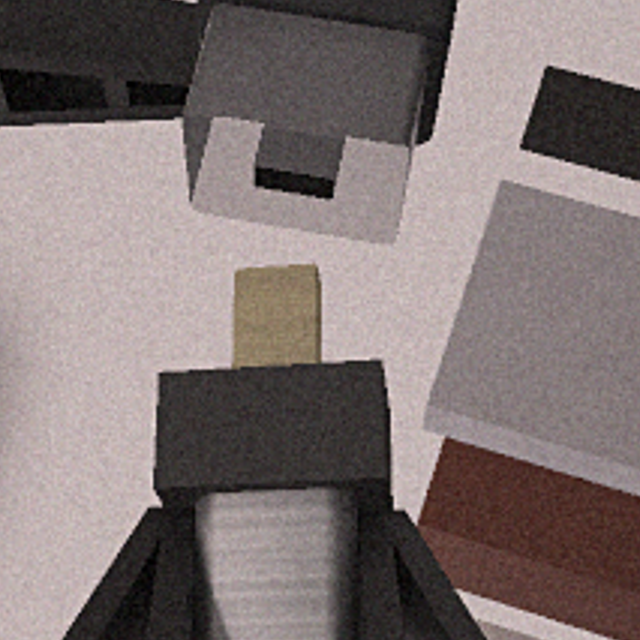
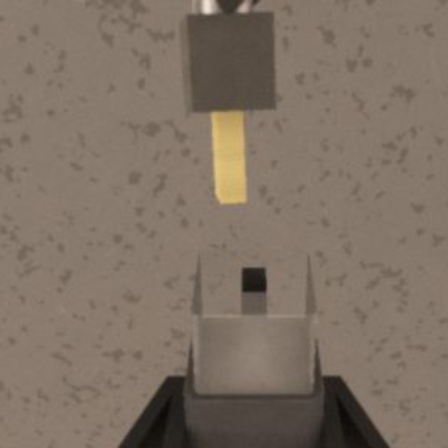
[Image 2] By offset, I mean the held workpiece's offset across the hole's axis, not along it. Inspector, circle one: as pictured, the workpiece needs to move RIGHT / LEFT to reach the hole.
Right
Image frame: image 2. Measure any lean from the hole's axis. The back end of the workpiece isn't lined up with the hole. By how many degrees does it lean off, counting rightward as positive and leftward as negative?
-2°
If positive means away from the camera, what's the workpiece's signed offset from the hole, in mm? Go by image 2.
+1 mm
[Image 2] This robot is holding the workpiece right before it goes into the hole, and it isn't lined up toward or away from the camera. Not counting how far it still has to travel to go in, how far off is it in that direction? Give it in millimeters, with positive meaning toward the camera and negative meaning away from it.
-1 mm
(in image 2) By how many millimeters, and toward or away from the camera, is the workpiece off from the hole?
1 mm away from the camera.
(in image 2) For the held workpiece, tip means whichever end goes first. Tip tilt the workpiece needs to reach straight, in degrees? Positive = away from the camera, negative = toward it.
+11°
